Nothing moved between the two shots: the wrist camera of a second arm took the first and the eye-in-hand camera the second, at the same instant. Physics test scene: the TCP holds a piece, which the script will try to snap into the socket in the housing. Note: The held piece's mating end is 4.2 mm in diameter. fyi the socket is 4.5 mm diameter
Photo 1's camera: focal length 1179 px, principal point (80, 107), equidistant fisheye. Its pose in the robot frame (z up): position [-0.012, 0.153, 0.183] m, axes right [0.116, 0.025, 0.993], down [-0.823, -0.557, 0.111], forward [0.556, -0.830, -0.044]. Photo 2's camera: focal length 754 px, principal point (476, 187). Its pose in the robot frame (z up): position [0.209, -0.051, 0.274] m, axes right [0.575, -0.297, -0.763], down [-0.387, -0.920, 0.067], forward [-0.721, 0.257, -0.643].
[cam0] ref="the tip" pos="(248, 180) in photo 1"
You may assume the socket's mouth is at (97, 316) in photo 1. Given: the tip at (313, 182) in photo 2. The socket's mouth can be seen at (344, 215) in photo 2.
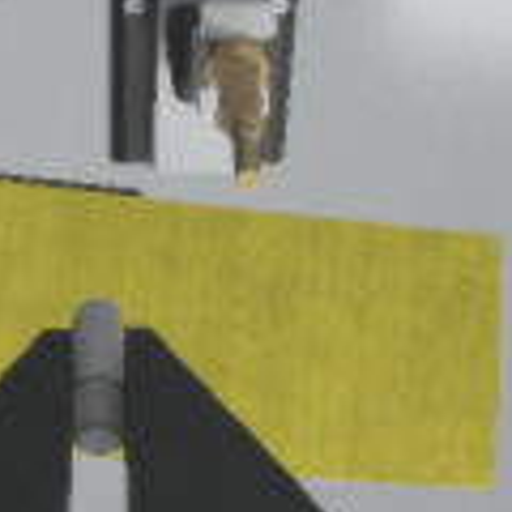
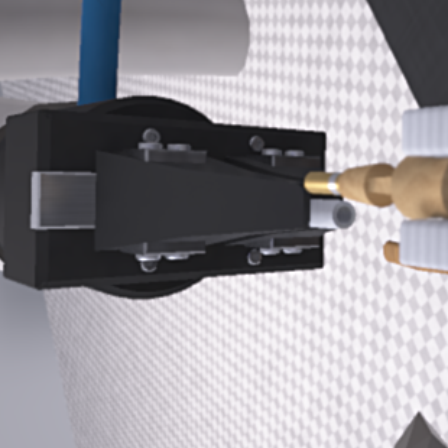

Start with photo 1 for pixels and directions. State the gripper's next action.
Swing the piece's rear end 3° to the left, pivoting on its tip. Move the piece 24.0 mm to the left and 5.2 mm further from the camera. Then guide it straight in.
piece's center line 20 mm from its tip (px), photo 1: (241, 112)
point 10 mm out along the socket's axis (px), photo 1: (97, 271)
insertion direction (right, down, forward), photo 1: [-0.01, 0.53, -0.85]
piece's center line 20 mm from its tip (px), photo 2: (370, 184)
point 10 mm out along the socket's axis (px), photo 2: (369, 216)
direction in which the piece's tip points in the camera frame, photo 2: [-0.67, -0.03, 0.74]
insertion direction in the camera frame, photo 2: [-0.71, -0.01, 0.70]
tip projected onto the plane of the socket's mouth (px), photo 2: (257, 181)
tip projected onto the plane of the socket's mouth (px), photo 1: (264, 273)
